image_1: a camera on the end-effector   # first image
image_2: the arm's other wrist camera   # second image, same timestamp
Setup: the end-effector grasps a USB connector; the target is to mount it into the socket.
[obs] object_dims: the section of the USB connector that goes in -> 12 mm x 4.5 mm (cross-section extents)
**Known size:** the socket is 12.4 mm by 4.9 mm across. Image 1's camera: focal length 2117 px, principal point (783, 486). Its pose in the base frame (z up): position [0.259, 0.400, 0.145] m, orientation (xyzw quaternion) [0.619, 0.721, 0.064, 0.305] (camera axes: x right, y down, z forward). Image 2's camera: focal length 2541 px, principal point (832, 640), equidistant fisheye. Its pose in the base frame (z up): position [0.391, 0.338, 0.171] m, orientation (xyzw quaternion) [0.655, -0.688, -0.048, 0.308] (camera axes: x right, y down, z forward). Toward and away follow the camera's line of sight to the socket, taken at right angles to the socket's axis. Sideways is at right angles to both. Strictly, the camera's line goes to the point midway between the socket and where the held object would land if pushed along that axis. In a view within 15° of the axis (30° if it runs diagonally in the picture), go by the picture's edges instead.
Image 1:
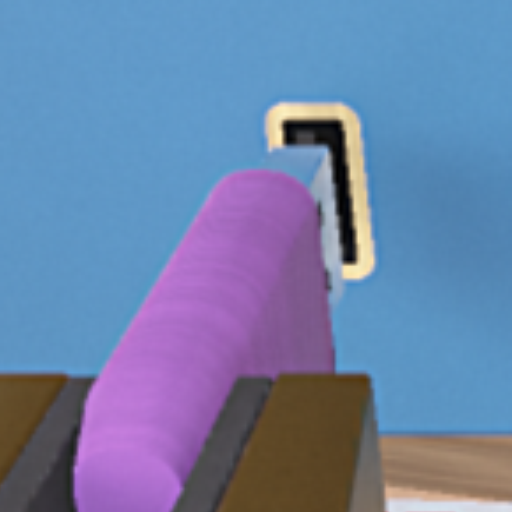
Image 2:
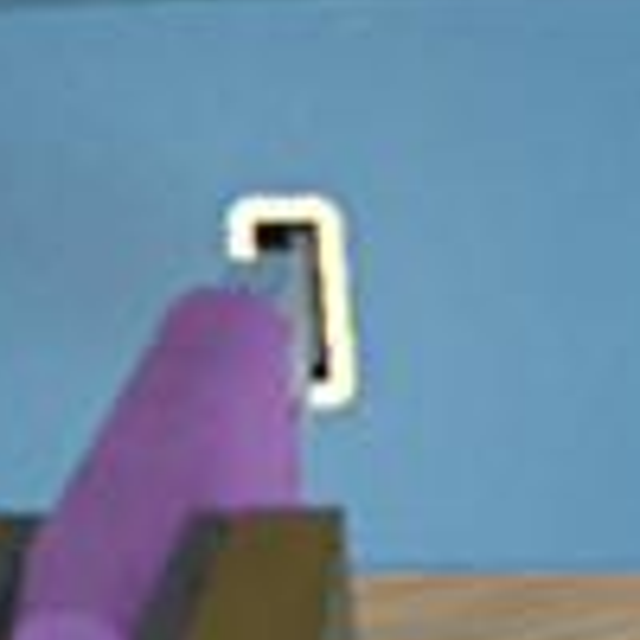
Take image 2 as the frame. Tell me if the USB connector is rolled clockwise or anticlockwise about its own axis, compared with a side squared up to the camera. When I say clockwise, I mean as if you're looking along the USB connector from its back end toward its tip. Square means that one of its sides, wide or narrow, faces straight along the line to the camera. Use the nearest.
Anticlockwise
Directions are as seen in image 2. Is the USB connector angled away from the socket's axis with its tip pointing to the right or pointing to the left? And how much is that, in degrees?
0°
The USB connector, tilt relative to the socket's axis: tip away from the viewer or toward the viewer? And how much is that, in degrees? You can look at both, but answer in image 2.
0°
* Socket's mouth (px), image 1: (320, 193)
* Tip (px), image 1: (308, 219)
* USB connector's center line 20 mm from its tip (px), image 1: (251, 334)
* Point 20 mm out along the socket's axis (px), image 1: (267, 301)
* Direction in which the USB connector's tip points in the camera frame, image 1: [0.00, -0.50, 0.86]
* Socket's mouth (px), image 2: (292, 302)
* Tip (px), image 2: (274, 338)
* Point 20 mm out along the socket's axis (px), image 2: (230, 430)
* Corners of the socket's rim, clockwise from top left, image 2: (248, 217), (320, 215), (335, 385), (265, 386)
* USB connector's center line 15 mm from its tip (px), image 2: (226, 437)
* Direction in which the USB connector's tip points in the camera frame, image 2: [0.00, -0.50, 0.86]
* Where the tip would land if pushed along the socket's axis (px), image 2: (290, 305)
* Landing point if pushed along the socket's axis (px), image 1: (321, 191)
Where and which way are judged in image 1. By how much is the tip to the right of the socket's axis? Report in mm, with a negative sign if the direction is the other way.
0
